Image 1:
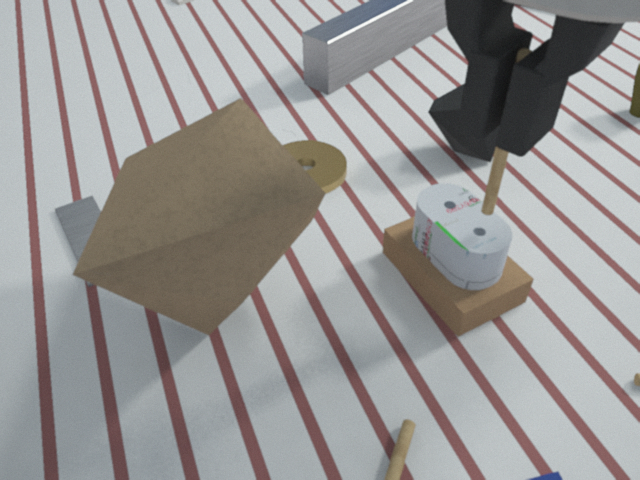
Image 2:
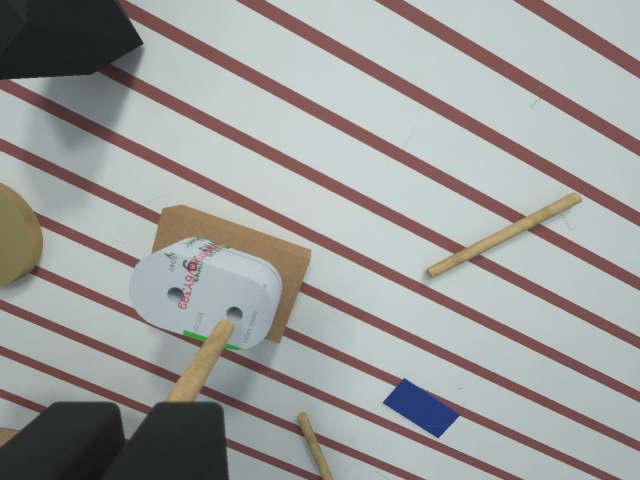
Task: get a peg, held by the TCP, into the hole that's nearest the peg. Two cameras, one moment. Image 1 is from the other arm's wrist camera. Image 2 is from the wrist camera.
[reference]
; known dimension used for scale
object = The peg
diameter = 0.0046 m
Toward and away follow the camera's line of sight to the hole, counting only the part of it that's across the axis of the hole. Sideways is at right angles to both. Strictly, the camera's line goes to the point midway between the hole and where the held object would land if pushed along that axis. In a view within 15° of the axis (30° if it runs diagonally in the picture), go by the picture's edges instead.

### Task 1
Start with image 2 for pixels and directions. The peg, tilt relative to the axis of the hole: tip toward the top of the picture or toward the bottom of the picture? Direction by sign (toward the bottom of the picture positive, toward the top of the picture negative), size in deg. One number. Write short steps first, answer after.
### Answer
Tip at (226, 326)
20 mm back along its center line: (195, 375)
If it were straight, that would be at (195, 375)
The difference has a component of 0.0 px toward the bottom of the picture
At about 4.42 px/mm, that's 0.0 / 4.42 = 0.0 mm
Its rear end leans asin(0.0 / 20) = 0° that way
So: 0

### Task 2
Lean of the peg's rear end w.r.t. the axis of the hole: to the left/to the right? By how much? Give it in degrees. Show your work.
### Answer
Tip at (226, 326)
20 mm back along its center line: (195, 375)
If it were straight, that would be at (195, 375)
The difference has a component of 0.0 px to the left
At about 4.98 px/mm, that's 0.0 / 4.98 = 0.0 mm
Its rear end leans asin(0.0 / 20) = 0° that way
So: 0°

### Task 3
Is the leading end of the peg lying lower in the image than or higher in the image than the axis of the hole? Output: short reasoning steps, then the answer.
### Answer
Tip at (226, 326), hole at (234, 314)
Gap along the axis ≈ 9.6 mm
Pushed straight in, it lands at (236, 310)
Its miss has a component of 3.8 px toward the top of the picture
Scale that way ≈ 3.1 px/mm
Offset = 3.8 / 3.1 = 1.2 mm
So: higher

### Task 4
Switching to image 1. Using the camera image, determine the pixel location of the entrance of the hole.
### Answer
(479, 231)

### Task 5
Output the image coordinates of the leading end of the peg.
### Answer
(487, 211)

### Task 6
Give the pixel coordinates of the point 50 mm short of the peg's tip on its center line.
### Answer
(516, 91)

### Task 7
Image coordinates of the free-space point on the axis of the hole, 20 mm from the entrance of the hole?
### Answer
(489, 191)

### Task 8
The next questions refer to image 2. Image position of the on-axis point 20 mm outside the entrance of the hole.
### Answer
(210, 353)

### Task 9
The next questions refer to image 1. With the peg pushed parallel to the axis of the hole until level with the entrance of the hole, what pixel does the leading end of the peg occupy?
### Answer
(482, 230)
